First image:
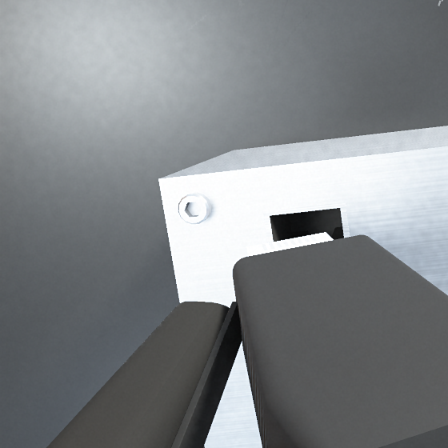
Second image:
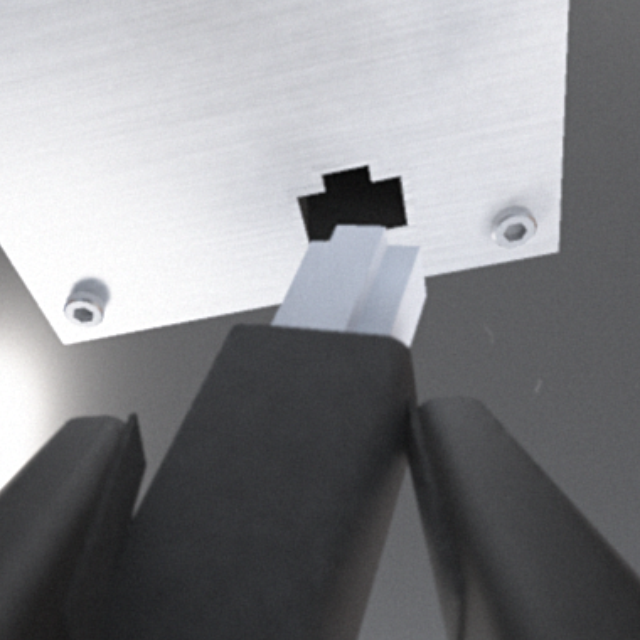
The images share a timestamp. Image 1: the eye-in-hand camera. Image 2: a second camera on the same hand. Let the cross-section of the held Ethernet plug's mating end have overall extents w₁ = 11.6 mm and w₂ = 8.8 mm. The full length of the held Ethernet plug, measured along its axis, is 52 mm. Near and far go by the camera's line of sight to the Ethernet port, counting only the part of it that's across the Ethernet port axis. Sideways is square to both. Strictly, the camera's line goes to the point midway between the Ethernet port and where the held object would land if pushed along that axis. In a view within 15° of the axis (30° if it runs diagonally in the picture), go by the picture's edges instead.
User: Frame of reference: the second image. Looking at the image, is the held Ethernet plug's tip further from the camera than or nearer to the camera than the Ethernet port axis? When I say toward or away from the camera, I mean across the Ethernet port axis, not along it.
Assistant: Nearer
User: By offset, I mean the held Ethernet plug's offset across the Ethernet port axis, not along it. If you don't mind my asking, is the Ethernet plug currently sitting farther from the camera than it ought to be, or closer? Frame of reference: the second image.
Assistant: closer
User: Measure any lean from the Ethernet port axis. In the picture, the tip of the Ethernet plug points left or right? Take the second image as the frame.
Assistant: right
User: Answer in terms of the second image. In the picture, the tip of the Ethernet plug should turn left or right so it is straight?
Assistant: left
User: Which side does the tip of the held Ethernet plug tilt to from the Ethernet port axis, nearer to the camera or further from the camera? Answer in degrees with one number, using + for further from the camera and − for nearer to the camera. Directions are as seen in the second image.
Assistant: -1
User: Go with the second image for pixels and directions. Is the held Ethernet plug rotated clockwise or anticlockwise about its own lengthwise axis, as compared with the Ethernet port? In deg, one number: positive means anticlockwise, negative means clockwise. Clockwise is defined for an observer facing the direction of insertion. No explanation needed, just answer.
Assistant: -1
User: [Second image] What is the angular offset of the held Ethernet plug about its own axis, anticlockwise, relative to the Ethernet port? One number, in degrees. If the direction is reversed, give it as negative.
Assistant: -1
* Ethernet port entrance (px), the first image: (307, 231)
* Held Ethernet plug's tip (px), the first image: (289, 260)
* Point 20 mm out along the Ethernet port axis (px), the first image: (284, 271)
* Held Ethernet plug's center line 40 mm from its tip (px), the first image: (375, 399)
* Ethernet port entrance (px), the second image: (353, 211)
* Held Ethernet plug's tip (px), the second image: (369, 267)
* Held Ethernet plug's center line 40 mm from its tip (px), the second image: (230, 618)
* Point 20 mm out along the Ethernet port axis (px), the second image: (367, 330)
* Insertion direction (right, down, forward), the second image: [-0.02, -0.75, 0.66]
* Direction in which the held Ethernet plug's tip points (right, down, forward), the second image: [0.31, -0.76, 0.57]
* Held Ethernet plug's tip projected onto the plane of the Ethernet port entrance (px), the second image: (360, 202)
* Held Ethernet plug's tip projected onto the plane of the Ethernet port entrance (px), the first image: (302, 238)
